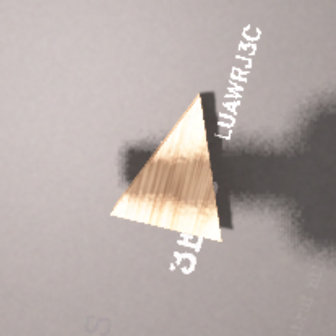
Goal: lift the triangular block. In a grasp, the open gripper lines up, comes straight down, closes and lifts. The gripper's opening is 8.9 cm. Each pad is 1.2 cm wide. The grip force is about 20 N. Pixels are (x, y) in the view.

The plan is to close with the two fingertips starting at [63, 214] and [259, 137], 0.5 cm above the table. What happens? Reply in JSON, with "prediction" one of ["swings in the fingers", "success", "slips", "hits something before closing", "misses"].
{"prediction": "success"}
